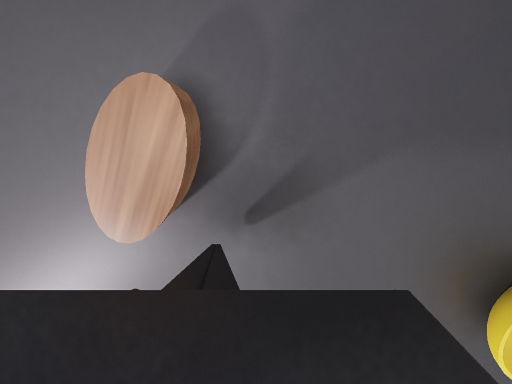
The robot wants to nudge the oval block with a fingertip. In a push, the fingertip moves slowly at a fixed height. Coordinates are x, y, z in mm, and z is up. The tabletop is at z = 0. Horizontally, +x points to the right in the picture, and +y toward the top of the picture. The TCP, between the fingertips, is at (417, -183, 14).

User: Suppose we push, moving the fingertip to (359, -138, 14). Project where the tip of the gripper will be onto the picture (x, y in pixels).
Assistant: (109, 182)

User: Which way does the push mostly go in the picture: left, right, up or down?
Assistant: left

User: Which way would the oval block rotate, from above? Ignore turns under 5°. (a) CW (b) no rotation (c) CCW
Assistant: a
